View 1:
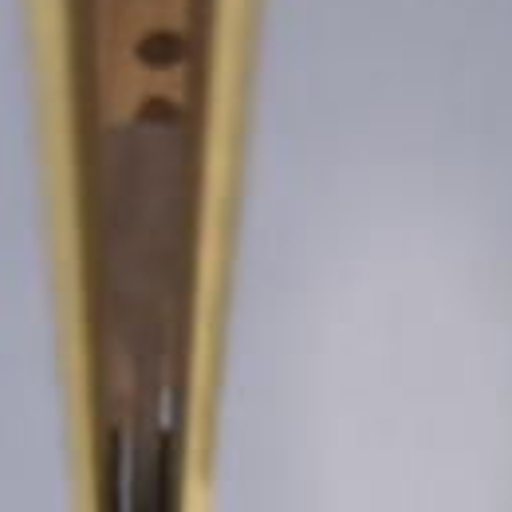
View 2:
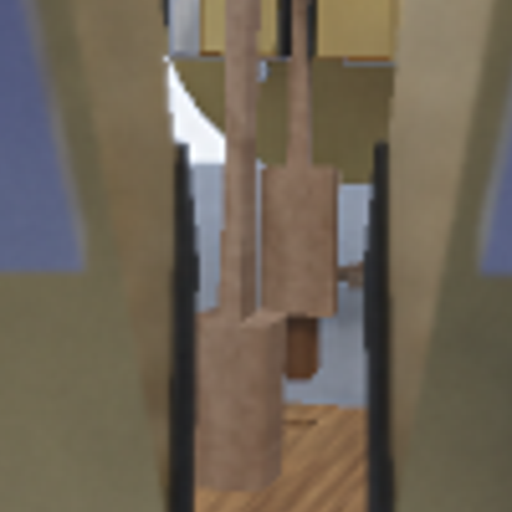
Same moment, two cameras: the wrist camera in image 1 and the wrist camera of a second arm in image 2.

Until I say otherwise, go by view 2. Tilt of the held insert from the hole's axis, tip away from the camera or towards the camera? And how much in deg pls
7° towards
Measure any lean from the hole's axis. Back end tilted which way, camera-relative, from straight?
Away from the camera.
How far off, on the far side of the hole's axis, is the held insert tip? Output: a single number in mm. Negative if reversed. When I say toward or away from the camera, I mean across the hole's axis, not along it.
-0.6
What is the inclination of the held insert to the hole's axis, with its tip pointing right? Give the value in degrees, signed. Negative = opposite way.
1
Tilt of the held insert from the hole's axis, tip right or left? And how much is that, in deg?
1° right
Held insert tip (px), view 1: (157, 105)
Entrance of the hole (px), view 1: (161, 49)
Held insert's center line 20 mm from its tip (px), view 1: (151, 273)
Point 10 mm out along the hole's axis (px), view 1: (161, 138)
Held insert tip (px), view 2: (297, 381)
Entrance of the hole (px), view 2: (299, 422)
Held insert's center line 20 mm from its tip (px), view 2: (299, 230)
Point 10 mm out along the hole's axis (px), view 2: (301, 349)
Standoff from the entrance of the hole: 5.8 mm
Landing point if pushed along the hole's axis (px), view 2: (295, 423)
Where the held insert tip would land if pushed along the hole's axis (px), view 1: (157, 55)
